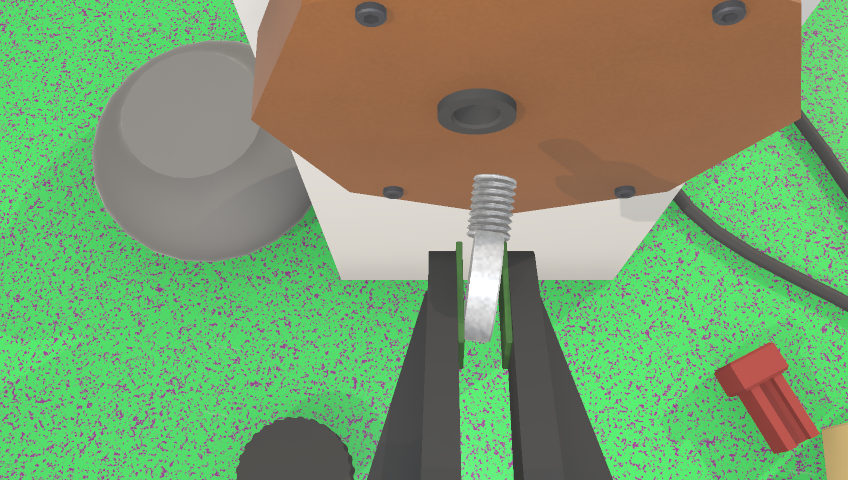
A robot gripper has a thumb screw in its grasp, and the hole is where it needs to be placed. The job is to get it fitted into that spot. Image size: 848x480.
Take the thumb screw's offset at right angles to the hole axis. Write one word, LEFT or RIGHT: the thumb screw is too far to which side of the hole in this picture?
RIGHT

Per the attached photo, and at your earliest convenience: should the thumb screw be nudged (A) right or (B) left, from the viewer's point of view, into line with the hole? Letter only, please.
B

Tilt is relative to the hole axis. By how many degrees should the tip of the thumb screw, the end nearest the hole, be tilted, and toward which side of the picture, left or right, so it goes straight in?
8° to the left

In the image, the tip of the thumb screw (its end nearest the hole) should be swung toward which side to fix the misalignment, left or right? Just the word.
left

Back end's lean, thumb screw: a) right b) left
b

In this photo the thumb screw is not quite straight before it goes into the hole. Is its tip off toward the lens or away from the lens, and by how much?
Toward the lens, 10°

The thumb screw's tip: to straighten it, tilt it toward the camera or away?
Away, by 10°.
